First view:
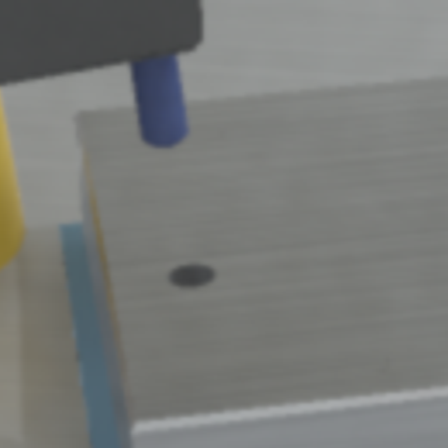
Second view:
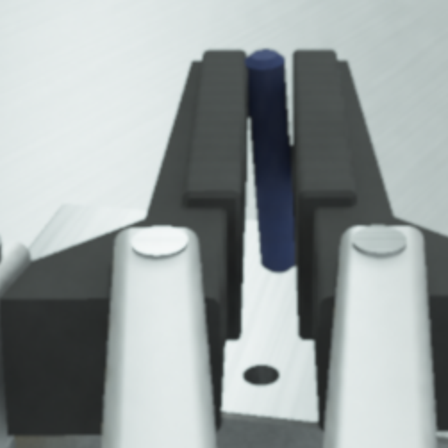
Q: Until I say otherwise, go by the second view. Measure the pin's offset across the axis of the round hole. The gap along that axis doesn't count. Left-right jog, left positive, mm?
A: 2.3 mm

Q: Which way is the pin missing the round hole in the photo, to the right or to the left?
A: It's missing it to the right.

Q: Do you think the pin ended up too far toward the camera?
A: Yes

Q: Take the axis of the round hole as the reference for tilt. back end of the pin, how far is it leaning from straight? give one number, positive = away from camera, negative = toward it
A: -4°

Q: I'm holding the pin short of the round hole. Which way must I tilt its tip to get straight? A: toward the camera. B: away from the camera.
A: A

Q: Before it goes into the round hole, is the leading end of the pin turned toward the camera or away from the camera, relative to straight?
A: away

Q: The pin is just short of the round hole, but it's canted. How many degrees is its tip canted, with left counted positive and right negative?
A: -4°

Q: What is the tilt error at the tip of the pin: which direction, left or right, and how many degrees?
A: Right, 4°
